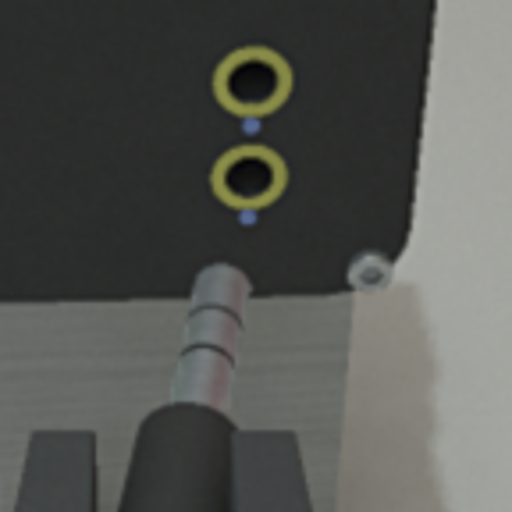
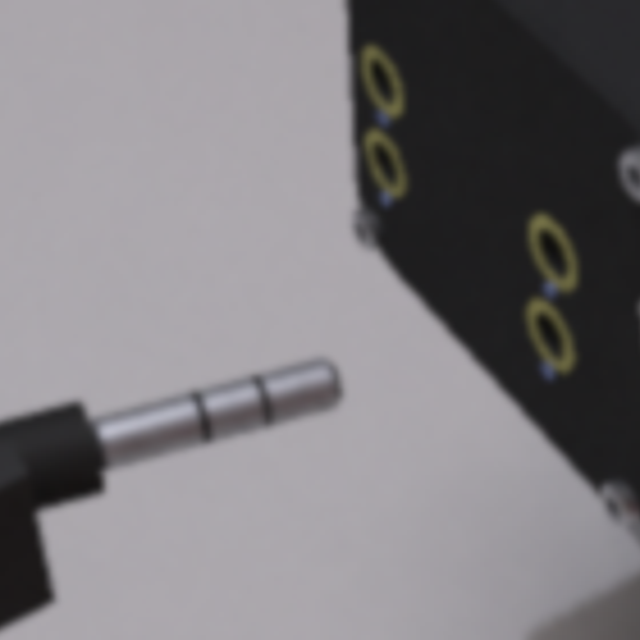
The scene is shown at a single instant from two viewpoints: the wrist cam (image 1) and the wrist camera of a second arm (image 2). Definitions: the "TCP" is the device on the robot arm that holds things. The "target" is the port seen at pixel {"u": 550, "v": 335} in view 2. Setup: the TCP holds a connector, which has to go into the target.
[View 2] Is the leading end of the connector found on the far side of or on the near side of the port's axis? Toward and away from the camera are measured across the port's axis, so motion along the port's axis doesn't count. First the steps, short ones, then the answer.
View 2: tip at [335, 381], port at [550, 335]
View 1: tip at [223, 283], port at [249, 177]
Let g be the gap along the axis, d the offset away from view 2's camera, and s the offset downward in view 2
s ≈ -6.1 mm
In view 2 it looks 25.4 mm out along the axis: 0.91 g + 0.41 d = 25.4
In view 1 it looks -4.8 mm across the axis (right is positive): -0.75 d + 0.66 s = -4.8
Solving: g = 27.4 mm, d = 1.0 mm
So: Far side
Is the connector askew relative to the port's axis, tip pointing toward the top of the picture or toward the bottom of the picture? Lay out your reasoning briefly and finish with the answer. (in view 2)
Tip at [335, 381]
30 mm back along its center line: [91, 446]
If it were straight, that would be at [109, 486]
The difference has a component of 44.1 px toward the top of the picture
At about 8.72 px/mm, that's 44.1 / 8.72 = 5.1 mm
Its rear end leans asin(5.1 / 30) = 10° that way, so its tip points toward the bottom of the picture
So: Down
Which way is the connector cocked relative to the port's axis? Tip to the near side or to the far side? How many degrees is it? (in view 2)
5° to the near side
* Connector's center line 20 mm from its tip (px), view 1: [202, 386]
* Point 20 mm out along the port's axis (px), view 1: [262, 266]
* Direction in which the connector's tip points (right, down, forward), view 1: [0.14, -0.58, 0.80]
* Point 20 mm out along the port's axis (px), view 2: [413, 401]
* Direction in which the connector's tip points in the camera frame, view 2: [0.92, -0.24, 0.30]
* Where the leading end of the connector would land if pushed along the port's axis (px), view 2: [526, 292]
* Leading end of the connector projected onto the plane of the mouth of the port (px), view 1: [208, 157]
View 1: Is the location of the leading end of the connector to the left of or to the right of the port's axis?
Left
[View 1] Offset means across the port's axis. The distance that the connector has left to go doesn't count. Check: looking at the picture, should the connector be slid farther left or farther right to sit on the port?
Farther right
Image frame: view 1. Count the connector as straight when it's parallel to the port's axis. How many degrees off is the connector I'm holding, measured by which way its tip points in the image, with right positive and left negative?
10°
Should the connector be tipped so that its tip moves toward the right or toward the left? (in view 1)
Its tip should move toward the left.
